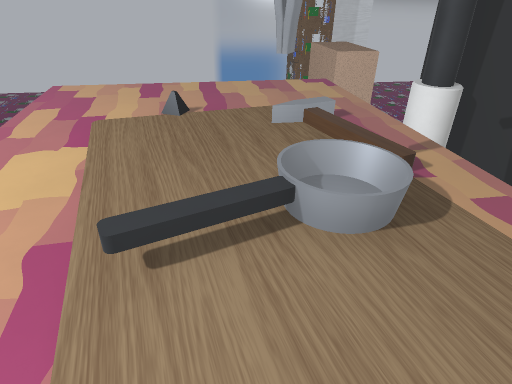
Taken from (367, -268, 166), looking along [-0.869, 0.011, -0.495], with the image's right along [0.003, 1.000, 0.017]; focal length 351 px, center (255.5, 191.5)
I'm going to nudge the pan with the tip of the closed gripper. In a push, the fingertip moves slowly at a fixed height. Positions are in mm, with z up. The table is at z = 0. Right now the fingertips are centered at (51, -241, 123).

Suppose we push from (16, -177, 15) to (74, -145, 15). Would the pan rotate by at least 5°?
Yes
